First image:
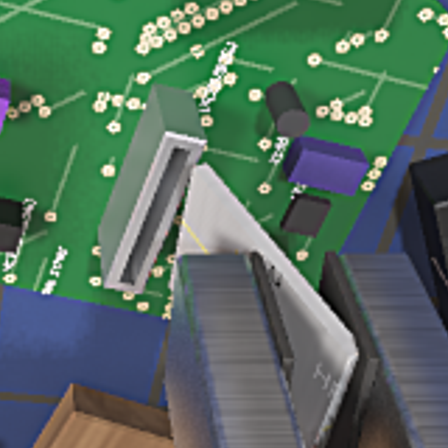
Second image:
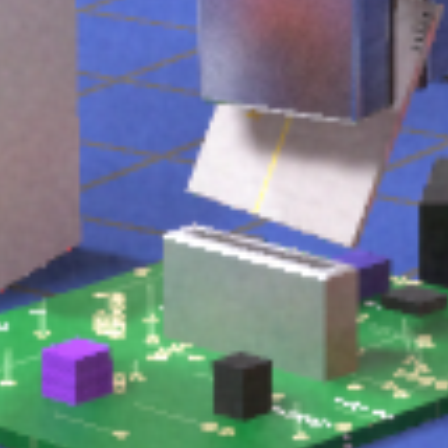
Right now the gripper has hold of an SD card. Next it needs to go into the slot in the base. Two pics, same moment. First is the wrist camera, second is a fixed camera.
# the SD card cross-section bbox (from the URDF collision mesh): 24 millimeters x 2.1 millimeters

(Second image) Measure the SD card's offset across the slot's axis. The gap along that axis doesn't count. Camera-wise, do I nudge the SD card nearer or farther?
nearer
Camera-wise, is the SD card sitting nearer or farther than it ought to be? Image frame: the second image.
farther
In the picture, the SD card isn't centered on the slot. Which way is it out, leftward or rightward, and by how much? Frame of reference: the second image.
Rightward, 1.5 mm
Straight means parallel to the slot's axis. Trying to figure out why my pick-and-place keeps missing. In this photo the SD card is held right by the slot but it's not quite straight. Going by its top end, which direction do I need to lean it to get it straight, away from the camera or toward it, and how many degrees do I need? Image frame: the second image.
Toward the camera, 18°
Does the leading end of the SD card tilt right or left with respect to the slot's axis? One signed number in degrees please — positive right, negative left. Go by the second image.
-20
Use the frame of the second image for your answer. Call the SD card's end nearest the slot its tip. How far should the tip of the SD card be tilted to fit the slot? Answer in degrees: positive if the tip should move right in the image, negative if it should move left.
+20°
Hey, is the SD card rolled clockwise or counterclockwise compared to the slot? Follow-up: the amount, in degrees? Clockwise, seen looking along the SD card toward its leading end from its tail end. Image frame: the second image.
Counterclockwise, 15°
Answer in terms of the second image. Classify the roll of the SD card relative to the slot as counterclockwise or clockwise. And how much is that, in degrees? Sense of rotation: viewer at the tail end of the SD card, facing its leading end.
Counterclockwise, 15°
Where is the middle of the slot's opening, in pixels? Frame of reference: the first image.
[153, 218]
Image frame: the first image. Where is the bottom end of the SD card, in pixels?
[186, 227]
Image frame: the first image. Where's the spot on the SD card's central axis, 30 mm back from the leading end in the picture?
[321, 403]
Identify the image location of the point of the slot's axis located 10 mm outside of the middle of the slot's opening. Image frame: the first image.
[162, 265]
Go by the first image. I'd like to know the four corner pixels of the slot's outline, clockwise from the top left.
[173, 146], [191, 150], [134, 285], [118, 282]
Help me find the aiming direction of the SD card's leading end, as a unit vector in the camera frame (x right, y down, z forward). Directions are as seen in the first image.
[-0.42, -0.59, 0.69]
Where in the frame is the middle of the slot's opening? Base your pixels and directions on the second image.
[258, 249]
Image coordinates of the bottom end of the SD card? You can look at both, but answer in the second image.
[270, 220]
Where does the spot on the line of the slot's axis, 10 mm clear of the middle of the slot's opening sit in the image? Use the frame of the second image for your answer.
[258, 172]
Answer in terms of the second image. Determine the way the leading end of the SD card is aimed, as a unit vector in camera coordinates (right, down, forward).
[-0.33, 0.94, 0.10]
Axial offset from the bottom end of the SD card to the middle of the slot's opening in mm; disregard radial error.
2.5 mm
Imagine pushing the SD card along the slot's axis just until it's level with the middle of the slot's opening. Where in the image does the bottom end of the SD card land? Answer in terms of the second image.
[270, 239]
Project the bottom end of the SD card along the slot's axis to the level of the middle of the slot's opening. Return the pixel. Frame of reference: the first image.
[183, 216]
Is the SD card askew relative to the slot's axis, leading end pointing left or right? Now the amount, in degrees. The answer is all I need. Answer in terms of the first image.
Left, 21°
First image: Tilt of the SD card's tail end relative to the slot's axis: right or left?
Right
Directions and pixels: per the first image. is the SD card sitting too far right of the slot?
yes
